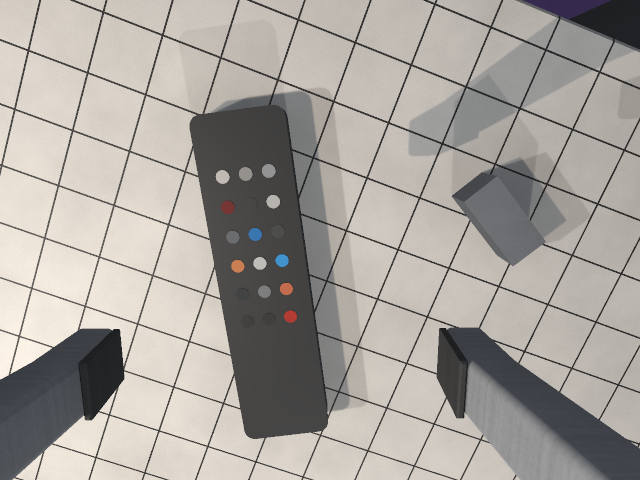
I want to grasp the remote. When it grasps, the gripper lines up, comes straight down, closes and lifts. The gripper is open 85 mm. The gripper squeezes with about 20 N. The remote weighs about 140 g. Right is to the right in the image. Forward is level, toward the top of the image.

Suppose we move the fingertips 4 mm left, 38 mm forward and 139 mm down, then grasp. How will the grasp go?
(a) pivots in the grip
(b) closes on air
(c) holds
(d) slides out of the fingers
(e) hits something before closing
e
